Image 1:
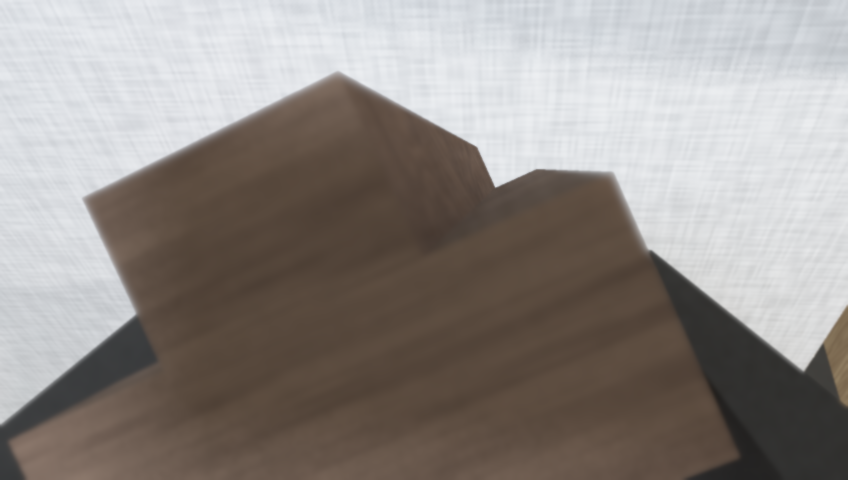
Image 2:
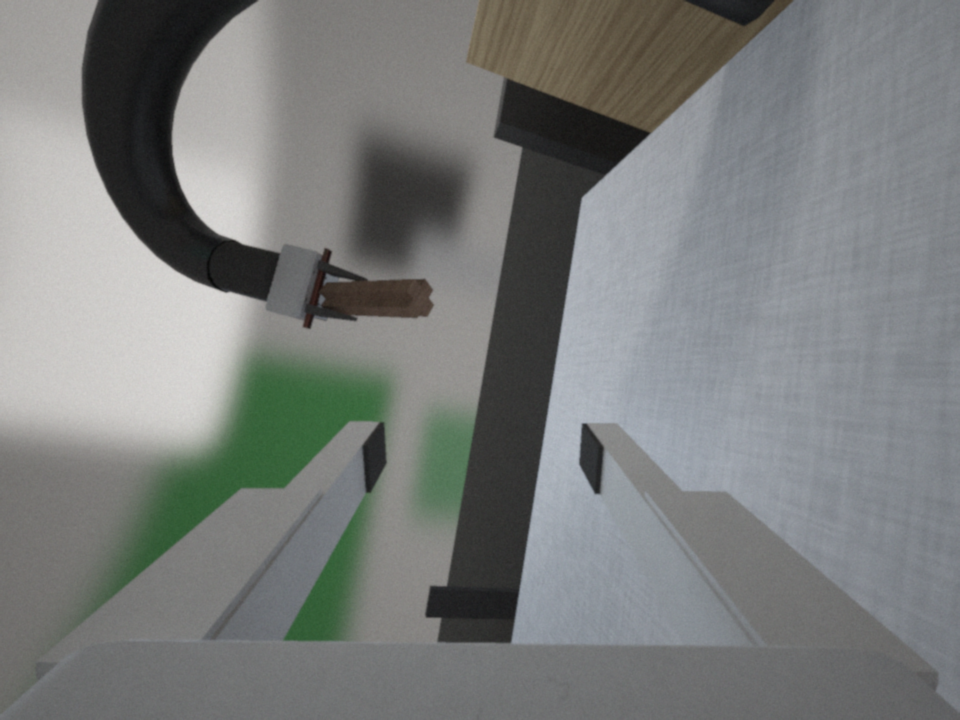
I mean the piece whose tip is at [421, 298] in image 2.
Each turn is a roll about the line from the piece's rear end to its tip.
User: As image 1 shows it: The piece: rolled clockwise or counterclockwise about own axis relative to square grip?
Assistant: Counterclockwise

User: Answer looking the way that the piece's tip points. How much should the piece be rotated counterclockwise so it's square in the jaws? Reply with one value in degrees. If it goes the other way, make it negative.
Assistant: -24

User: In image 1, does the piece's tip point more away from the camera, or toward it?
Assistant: Away

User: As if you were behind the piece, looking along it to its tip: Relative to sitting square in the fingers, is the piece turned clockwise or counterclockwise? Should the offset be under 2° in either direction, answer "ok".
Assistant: Counterclockwise
